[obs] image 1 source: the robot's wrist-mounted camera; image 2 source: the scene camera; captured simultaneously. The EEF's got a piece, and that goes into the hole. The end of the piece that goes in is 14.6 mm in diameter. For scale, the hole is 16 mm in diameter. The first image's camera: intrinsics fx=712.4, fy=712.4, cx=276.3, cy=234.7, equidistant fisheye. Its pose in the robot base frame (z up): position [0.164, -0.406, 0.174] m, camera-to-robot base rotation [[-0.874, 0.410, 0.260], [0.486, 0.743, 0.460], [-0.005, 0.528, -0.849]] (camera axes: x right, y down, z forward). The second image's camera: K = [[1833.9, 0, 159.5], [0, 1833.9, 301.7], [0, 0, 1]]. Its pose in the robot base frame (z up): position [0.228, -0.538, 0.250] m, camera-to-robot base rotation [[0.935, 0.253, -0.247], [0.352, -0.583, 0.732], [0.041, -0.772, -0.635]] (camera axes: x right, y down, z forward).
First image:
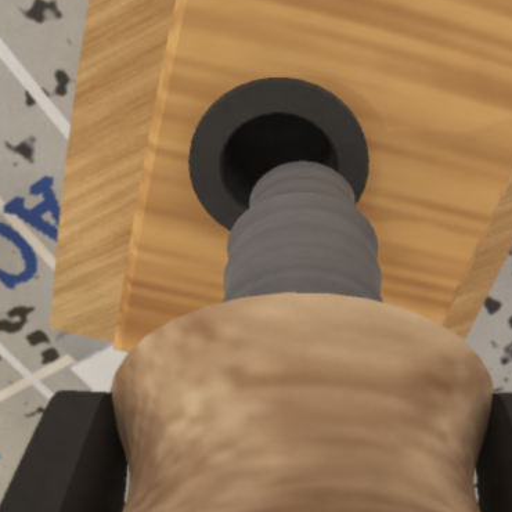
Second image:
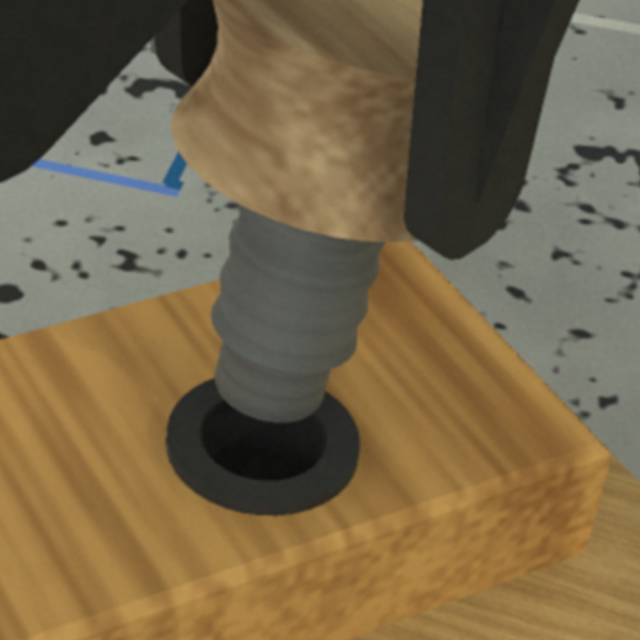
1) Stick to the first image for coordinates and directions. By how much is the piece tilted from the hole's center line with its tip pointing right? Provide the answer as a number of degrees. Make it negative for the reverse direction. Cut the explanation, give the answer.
2
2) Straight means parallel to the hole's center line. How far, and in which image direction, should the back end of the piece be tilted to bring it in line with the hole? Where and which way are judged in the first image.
2° to the right
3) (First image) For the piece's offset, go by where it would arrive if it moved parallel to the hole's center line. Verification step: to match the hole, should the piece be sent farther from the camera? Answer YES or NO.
NO
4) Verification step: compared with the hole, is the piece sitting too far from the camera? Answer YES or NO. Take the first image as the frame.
YES
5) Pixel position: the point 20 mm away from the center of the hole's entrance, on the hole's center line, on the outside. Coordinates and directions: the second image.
(275, 318)
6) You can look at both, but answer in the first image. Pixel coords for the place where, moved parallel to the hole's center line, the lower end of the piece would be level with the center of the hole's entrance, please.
(301, 188)
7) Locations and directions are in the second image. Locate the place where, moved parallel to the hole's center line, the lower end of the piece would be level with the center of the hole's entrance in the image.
(265, 411)
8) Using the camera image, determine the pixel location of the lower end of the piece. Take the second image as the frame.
(267, 388)
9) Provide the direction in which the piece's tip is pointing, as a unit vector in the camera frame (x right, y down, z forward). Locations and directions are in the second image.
[-0.18, 0.81, 0.56]
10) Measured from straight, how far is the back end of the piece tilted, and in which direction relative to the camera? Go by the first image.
9°, away from the camera
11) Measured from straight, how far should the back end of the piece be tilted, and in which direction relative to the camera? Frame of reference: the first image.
9°, toward the camera
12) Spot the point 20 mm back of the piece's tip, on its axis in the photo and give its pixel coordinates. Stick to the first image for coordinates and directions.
(302, 309)
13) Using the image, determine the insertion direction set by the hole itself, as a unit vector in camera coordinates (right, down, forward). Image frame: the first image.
[0.00, -0.53, 0.85]
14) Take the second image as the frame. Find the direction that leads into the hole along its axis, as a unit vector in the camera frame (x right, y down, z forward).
[-0.04, 0.77, 0.63]
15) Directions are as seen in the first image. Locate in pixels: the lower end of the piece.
(302, 202)
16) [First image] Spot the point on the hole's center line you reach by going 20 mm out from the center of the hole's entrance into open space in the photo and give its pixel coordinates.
(278, 244)
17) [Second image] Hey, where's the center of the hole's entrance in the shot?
(263, 435)
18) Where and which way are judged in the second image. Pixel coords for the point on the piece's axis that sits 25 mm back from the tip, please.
(309, 230)
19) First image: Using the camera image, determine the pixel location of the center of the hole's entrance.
(278, 167)
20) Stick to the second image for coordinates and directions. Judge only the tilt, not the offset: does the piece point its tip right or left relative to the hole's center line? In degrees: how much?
Left, 7 deg
